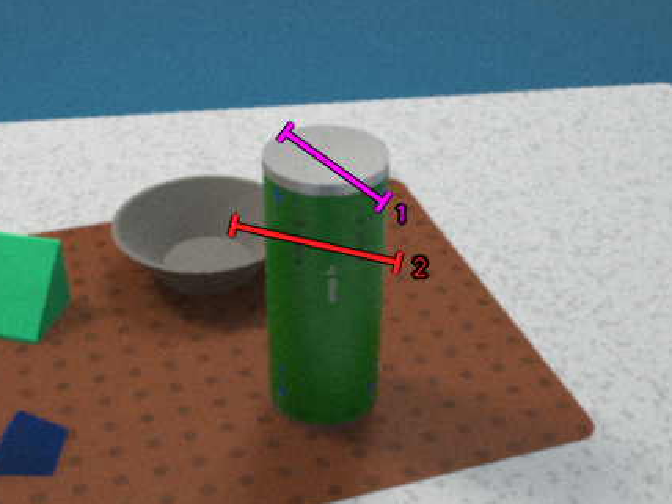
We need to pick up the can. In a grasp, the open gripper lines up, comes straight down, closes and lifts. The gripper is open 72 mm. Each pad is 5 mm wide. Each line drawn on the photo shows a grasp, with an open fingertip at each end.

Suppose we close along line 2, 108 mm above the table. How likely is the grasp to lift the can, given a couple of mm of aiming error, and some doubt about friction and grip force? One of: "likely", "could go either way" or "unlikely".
unlikely
